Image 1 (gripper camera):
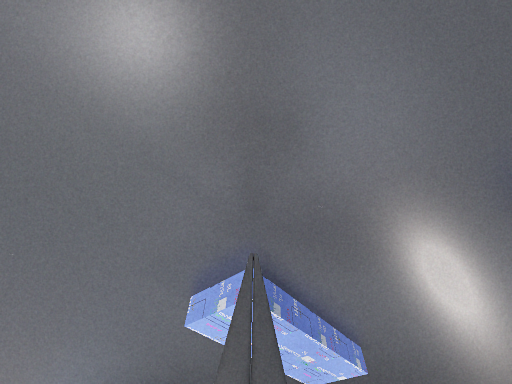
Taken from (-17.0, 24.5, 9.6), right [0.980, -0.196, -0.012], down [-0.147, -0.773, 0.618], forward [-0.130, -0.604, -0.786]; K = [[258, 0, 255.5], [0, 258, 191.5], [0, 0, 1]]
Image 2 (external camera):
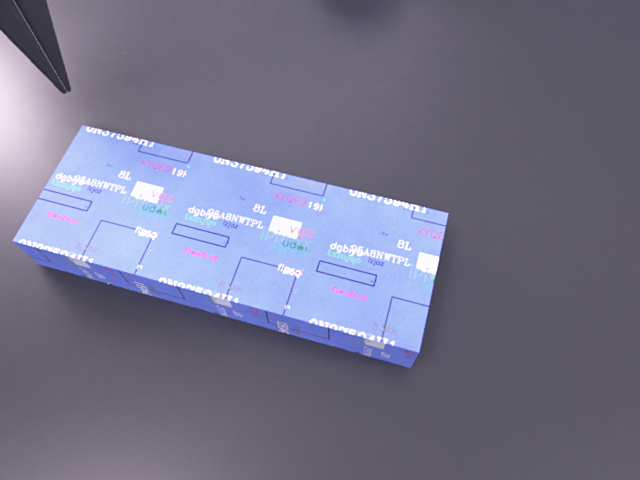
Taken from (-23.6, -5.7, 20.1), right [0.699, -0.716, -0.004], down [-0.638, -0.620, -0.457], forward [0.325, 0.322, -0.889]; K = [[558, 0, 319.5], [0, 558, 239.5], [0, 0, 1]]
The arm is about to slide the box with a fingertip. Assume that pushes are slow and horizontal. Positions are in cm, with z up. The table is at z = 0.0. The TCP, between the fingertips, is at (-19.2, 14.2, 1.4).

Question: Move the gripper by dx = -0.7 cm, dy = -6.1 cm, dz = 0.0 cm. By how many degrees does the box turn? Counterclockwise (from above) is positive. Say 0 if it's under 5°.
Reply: 12

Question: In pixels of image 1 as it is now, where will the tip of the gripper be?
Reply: (262, 315)

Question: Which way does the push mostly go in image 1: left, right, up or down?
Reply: down

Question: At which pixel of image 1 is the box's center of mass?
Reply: (286, 338)

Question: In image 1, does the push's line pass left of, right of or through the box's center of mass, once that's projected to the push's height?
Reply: Left of it

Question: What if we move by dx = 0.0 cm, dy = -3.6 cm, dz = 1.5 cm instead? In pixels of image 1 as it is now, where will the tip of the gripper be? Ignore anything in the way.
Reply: (266, 319)

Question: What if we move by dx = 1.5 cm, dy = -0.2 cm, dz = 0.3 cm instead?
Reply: (283, 259)

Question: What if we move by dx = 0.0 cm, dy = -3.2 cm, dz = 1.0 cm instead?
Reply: (264, 306)

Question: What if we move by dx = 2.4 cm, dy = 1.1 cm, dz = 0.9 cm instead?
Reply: (300, 249)
